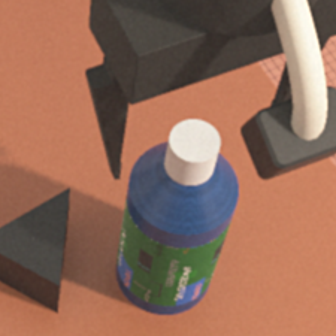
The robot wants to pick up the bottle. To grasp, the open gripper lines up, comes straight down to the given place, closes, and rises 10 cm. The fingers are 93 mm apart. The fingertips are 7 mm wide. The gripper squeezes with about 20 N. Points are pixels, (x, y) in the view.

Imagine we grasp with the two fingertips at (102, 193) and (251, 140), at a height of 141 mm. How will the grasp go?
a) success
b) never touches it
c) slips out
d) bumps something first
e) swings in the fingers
a
